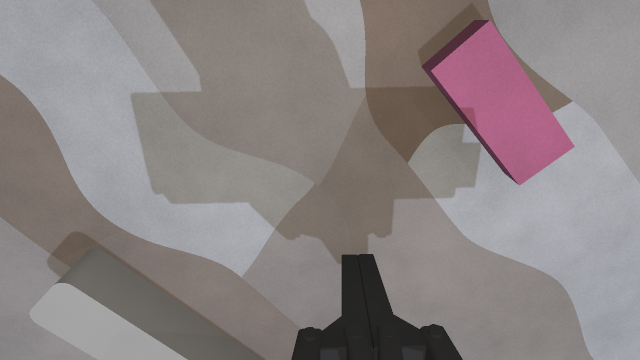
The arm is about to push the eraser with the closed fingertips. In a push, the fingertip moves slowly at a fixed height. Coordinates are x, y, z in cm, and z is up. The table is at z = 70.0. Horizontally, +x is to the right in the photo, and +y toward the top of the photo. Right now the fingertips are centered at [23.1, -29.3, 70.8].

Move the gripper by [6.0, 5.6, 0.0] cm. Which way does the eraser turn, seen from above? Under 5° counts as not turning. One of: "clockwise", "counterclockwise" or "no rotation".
counterclockwise
